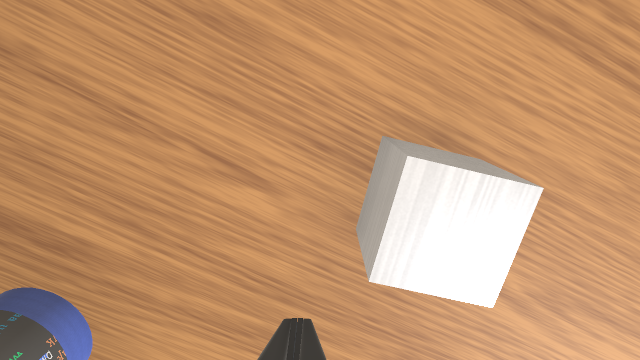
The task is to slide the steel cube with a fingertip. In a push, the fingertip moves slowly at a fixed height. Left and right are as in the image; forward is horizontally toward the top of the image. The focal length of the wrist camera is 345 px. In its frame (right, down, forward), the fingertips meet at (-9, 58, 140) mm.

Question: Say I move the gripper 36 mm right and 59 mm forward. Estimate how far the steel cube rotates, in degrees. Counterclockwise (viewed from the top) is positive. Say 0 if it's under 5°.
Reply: -42

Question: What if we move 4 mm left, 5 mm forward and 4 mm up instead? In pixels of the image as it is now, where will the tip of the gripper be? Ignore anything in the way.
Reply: (285, 319)
